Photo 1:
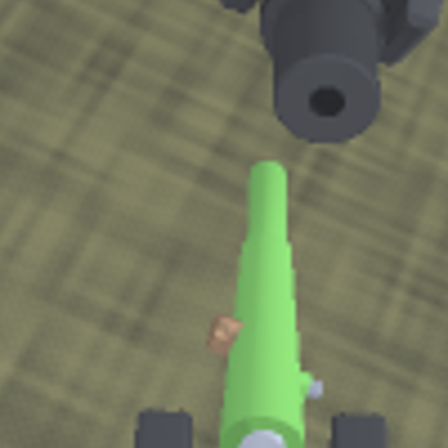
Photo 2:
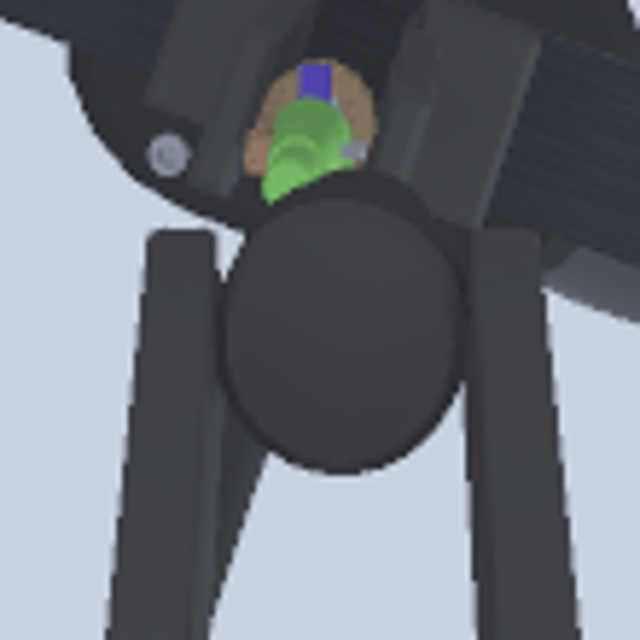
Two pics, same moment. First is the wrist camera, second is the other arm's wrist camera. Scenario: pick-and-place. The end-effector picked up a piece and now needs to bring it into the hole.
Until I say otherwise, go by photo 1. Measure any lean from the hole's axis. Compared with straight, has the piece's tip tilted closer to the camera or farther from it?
Farther from the camera.

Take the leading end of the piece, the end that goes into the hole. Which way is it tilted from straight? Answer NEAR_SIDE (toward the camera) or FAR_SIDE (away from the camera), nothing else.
FAR_SIDE

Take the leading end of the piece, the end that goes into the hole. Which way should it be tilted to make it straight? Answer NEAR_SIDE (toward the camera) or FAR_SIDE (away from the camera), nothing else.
NEAR_SIDE

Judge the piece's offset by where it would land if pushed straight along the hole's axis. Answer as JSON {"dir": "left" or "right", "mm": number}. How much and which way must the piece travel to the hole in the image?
{"dir": "right", "mm": 6.1}

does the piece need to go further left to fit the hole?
no

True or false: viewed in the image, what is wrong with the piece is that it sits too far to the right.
False
